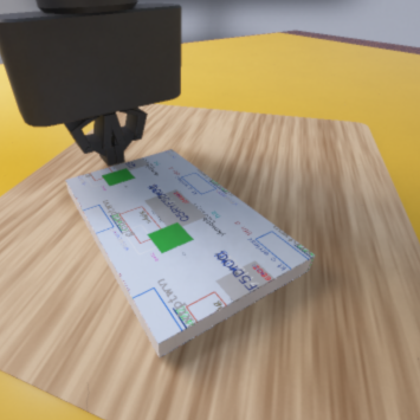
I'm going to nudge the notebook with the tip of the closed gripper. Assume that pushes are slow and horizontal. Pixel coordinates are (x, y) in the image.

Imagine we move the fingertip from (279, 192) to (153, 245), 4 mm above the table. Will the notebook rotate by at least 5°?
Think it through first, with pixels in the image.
In the image, it goes mostly left.
The center of mass is at (167, 218).
The push's line passes below the center of mass.
Pushing left, below the center of mass, turns it clockwise.
Answer: Yes.
